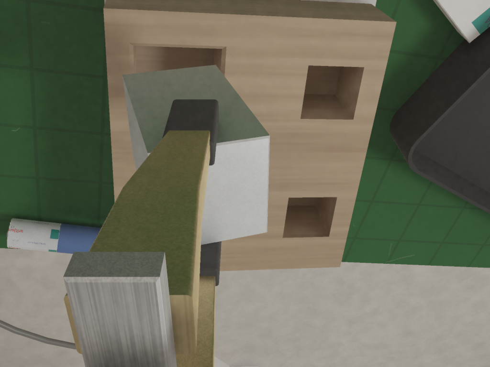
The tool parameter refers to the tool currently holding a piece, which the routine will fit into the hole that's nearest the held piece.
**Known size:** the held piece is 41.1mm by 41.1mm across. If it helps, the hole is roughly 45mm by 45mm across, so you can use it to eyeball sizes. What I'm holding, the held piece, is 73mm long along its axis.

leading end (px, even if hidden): (173, 112)
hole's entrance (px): (177, 90)
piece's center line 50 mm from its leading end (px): (197, 164)
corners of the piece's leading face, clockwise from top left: (123, 75), (213, 65), (216, 144), (134, 156)
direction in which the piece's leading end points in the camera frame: [-0.30, -0.51, 0.80]
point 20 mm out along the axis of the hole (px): (179, 105)
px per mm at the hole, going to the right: 1.9
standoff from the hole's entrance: 40.7 mm
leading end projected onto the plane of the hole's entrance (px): (170, 79)
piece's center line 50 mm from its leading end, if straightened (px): (176, 167)

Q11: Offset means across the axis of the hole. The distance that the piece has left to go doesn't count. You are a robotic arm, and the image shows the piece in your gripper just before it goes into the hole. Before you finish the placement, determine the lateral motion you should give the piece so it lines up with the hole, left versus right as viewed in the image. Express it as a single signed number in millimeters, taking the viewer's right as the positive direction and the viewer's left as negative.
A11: +3.1 mm

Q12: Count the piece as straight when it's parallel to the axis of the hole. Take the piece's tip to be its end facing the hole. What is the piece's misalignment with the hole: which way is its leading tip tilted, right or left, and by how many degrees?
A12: Left, 9.2 degrees

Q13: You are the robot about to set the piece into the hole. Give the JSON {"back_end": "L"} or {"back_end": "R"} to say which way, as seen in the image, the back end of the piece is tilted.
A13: {"back_end": "R"}

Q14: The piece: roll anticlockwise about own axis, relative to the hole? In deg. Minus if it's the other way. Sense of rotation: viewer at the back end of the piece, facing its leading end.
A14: +4.7

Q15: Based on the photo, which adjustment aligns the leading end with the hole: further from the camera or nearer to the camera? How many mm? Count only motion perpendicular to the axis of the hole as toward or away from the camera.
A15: further, 6.0 mm
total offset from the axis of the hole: 6.8 mm
